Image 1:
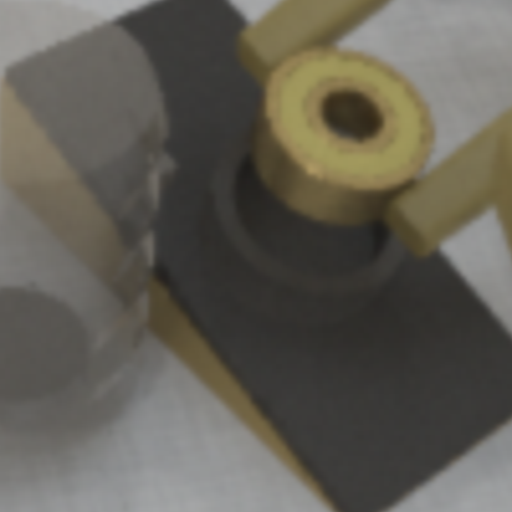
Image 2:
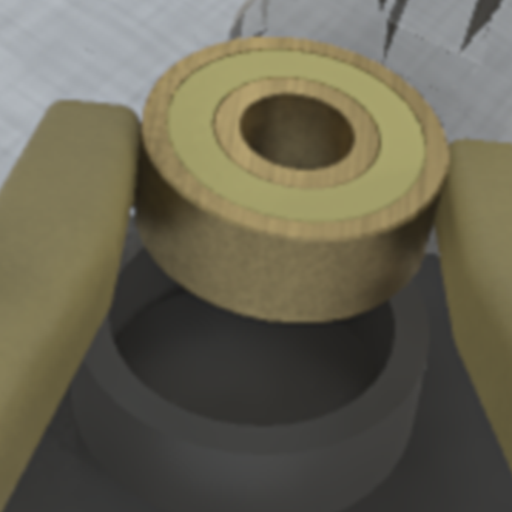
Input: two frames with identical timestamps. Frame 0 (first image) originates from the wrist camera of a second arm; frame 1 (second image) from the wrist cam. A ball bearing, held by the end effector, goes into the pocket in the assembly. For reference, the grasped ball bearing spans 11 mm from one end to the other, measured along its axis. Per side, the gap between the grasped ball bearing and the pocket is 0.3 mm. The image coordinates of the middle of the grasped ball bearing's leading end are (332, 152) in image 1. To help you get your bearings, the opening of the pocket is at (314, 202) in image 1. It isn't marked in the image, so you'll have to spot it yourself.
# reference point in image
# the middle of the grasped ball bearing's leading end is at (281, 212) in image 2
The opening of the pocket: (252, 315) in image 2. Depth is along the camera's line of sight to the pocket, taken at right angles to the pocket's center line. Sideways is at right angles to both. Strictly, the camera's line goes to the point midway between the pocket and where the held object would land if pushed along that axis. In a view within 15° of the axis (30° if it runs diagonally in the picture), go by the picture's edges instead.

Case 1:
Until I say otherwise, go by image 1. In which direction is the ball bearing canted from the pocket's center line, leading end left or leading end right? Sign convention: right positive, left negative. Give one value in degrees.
2
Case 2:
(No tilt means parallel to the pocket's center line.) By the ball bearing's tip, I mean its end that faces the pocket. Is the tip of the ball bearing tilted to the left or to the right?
The tip is tilted to the right.
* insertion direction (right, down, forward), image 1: [-0.25, 0.55, 0.79]
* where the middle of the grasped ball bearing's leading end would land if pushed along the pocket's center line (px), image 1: (307, 197)
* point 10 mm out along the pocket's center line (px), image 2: (260, 249)
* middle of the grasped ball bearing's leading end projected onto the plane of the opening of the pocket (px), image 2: (268, 314)
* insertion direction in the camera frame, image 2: [-0.09, 0.75, 0.66]
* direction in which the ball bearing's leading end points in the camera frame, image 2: [-0.14, 0.74, 0.66]
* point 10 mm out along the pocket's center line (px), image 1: (331, 174)
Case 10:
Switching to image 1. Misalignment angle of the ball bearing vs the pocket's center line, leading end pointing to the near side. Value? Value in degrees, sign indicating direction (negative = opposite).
1
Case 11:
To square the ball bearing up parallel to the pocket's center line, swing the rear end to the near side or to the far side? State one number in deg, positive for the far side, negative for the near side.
-1
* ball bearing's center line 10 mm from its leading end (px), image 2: (295, 139)
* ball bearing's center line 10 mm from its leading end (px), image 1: (349, 118)
